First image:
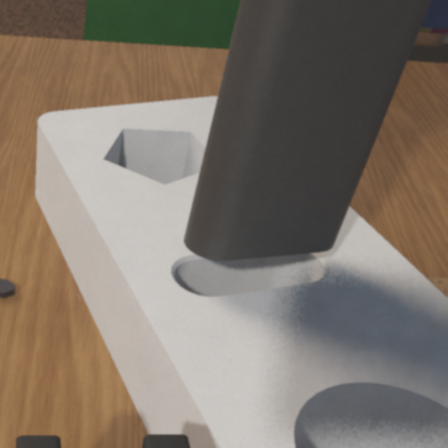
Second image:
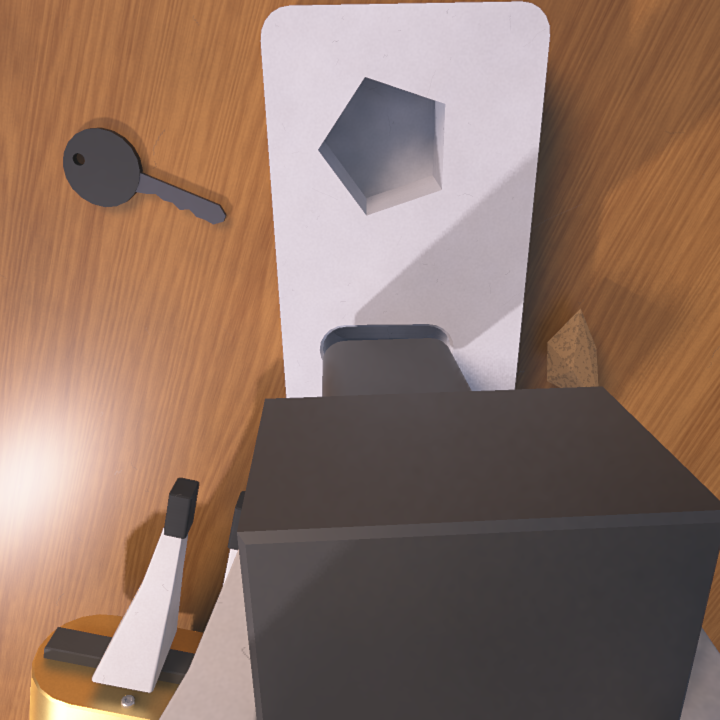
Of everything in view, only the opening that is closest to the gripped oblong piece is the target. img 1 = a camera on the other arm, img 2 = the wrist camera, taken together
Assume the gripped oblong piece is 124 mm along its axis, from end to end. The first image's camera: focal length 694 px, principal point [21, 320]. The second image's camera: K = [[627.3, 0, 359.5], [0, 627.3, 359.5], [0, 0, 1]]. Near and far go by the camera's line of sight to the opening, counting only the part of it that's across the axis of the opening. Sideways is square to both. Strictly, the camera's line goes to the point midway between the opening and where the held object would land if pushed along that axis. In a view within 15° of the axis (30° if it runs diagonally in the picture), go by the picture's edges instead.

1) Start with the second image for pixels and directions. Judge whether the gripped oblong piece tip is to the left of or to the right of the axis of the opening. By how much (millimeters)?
0.0 mm
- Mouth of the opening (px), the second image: [386, 349]
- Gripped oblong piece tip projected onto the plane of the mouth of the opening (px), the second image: [386, 350]
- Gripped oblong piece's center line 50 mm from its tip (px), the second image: [406, 437]
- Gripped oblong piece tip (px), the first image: [259, 240]

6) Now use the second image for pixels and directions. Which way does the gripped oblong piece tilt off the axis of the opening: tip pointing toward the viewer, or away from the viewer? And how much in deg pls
Away, 3°

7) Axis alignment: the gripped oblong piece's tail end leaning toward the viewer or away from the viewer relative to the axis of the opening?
Toward
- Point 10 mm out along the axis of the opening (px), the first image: [260, 237]
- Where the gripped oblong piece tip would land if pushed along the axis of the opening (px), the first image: [251, 268]
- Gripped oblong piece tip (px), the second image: [387, 361]
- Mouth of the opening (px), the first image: [250, 268]
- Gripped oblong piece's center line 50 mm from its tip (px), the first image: [324, 38]
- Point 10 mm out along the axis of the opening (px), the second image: [387, 362]
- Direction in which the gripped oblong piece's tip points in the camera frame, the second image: [-0.05, -0.36, 0.93]

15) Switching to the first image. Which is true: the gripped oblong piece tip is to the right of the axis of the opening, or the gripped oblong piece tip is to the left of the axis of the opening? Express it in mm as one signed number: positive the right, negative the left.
0.1
